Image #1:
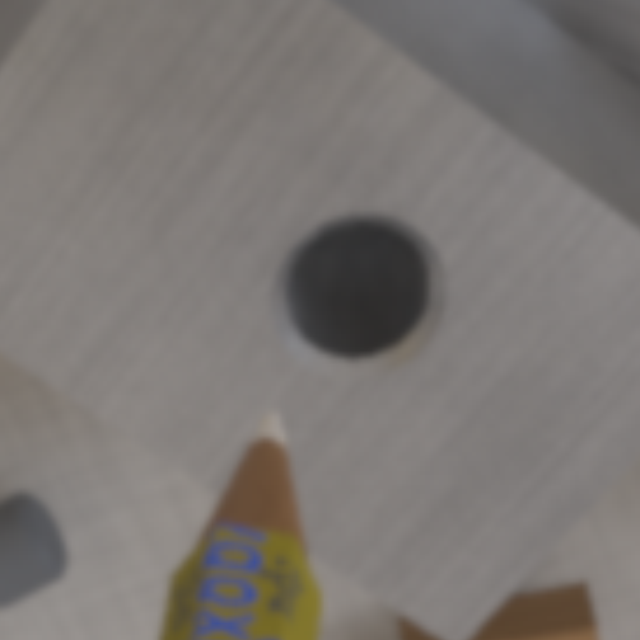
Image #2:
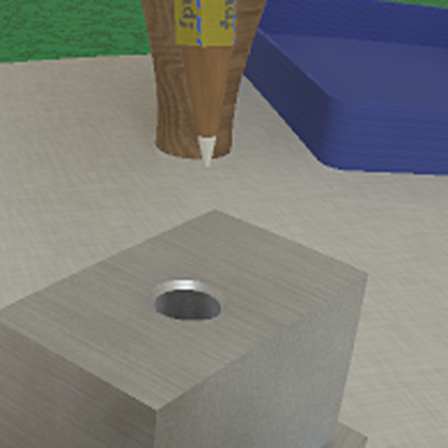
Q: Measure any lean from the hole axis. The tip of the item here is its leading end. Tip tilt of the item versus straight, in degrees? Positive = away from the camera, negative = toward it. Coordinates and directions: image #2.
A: -6.9°

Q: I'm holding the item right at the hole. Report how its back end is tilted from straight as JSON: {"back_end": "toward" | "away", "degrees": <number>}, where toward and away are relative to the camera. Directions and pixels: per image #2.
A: {"back_end": "away", "degrees": 6.9}

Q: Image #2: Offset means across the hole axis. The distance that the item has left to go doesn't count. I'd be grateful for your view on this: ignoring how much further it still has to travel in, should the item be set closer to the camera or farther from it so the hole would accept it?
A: closer

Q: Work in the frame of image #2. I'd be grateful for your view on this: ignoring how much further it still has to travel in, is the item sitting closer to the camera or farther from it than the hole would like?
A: farther

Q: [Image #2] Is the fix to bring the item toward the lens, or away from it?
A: Toward the lens, 7.4 mm.

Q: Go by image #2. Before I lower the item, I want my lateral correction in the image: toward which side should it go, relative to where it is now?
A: The left.

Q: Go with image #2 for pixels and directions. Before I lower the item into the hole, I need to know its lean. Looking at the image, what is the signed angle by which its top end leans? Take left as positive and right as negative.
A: 4.2°

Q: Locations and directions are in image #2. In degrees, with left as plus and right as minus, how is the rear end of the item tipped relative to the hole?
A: +4.2°

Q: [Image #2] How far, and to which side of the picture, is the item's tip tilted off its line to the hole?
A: 4.2° to the right
